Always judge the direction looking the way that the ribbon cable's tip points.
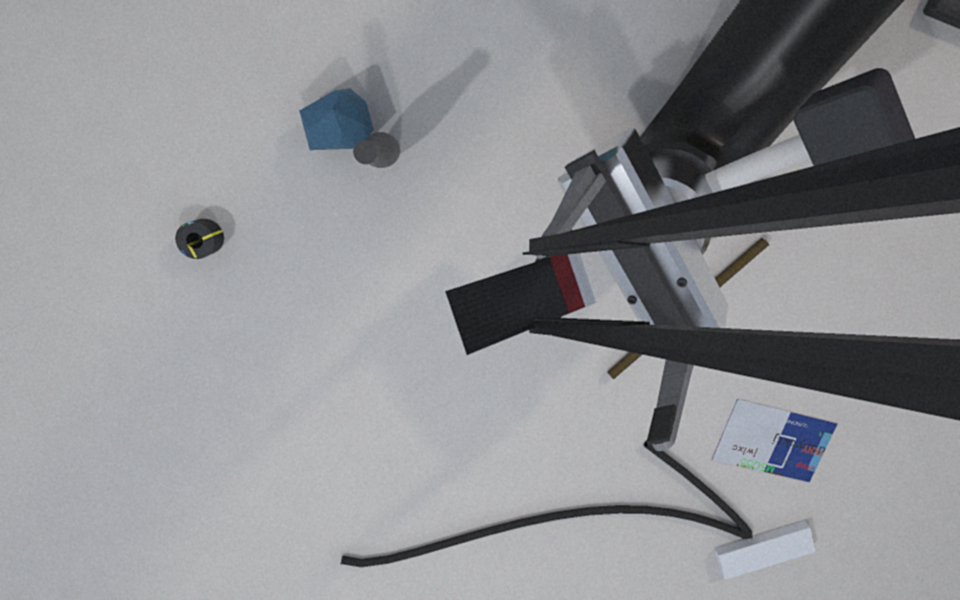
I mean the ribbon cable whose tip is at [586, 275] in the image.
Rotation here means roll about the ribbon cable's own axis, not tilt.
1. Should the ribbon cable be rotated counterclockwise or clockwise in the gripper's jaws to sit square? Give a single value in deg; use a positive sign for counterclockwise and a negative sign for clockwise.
-9.3
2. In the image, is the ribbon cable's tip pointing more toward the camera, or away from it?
Away
